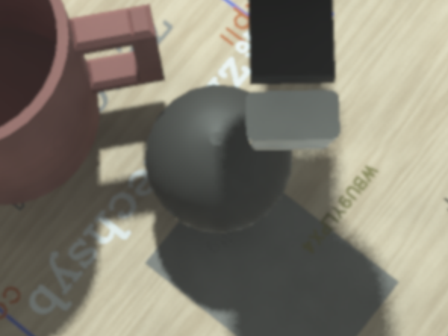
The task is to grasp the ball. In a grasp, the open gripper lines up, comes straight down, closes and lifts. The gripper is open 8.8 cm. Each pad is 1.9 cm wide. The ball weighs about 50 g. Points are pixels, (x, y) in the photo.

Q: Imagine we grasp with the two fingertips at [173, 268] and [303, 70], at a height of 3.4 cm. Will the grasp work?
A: Yes
